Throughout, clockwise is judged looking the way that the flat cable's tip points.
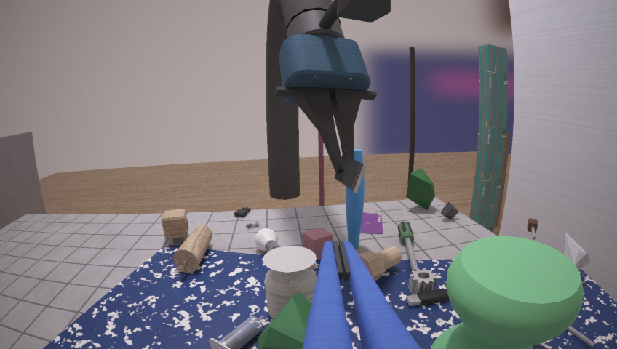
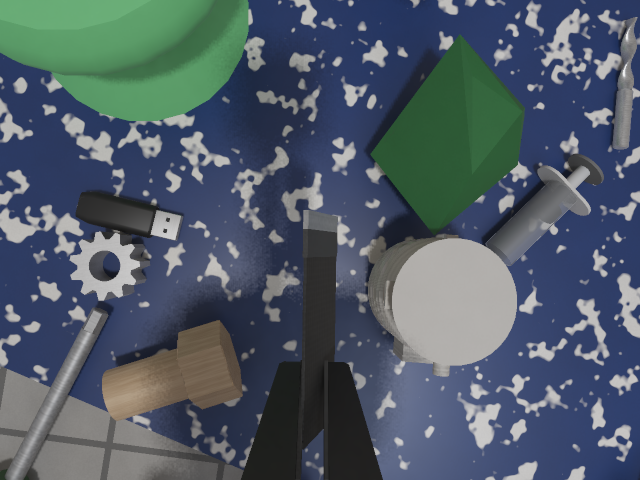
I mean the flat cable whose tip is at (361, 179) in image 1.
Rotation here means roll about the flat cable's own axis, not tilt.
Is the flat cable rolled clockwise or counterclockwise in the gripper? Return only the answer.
Counterclockwise
